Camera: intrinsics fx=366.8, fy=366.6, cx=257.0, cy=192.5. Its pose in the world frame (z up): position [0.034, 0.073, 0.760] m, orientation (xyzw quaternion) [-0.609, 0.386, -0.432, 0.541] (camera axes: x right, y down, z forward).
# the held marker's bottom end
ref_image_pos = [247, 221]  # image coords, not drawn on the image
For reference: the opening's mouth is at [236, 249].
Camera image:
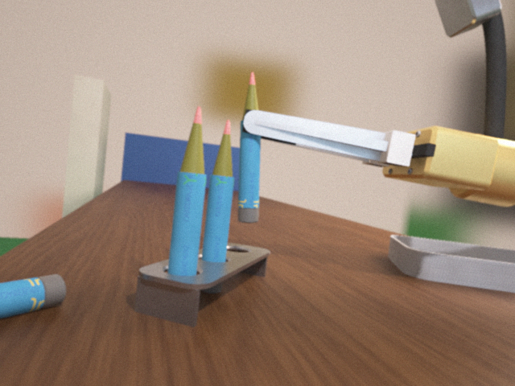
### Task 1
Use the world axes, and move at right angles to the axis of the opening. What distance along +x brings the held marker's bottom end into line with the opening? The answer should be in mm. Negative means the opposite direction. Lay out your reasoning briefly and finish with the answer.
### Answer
Move right ≈ -6.4 mm, along [0.35, -0.94, 0.00]
Move farther from the camera ≈ -0.4 mm, along [0.94, 0.35, 0.00]
x: -6.4 × 0.35 + -0.4 × 0.94 = -2.6 mm
Answer: -2.6

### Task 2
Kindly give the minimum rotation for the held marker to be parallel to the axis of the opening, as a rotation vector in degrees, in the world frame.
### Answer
[4, 1, 0]

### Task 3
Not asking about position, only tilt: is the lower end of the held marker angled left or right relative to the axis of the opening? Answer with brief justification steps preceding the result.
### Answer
Lower end at [247, 221]
50 mm back along its center line: [249, 156]
If it were straight, that would be at [255, 156]
The difference has a component of 5.2 px left
At about 1.32 px/mm, that's 5.2 / 1.32 = 3.9 mm
Its tail end leans asin(3.9 / 50) = 4° that way, so its lower end points right
Answer: Right

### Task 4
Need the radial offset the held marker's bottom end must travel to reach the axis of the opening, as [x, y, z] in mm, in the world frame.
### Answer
[-2.7, 5.8, 0.0]

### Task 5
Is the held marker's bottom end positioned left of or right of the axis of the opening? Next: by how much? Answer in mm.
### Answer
6.4 mm right

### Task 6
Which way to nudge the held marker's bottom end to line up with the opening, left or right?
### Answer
Left

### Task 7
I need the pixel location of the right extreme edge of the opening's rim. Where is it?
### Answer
[249, 250]

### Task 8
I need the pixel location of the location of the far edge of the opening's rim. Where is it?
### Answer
[237, 246]

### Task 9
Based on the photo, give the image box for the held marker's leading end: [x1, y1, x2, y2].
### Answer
[238, 220, 256, 223]

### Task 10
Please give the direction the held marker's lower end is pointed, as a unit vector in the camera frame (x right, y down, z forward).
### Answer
[-0.03, 1.00, 0.04]

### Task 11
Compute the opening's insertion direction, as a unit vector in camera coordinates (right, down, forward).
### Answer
[-0.11, 0.99, 0.04]

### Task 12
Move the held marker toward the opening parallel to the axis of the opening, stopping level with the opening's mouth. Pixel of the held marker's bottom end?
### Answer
[244, 249]

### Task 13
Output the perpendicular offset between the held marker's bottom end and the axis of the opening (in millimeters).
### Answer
6.4
